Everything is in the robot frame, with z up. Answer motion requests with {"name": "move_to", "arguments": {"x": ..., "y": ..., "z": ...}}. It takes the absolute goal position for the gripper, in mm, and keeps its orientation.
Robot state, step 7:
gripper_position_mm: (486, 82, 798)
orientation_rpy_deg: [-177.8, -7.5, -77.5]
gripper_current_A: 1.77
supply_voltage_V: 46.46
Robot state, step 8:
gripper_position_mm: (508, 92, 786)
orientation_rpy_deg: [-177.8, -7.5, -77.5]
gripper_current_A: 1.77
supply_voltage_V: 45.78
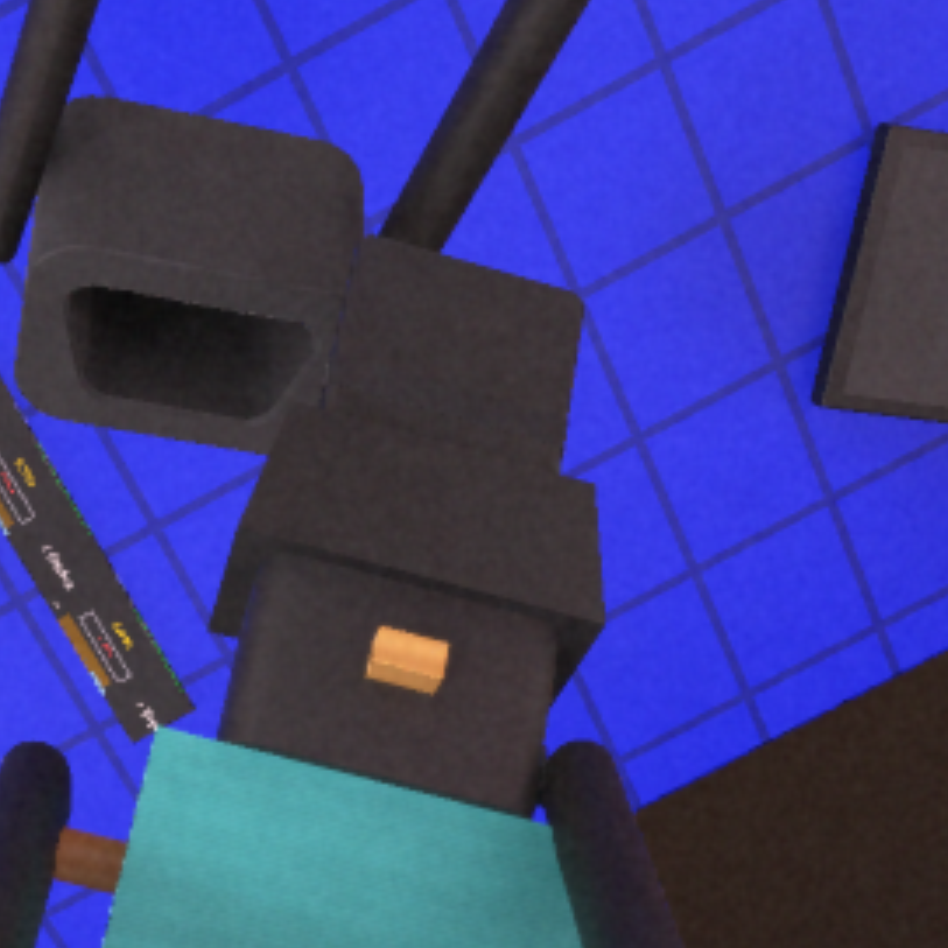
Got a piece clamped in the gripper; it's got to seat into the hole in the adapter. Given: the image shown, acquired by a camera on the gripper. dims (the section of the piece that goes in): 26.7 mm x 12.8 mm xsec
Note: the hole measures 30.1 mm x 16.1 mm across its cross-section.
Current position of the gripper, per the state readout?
(508, 92, 786)
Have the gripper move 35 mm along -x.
{"name": "move_to", "arguments": {"x": 473, "y": 92, "z": 786}}
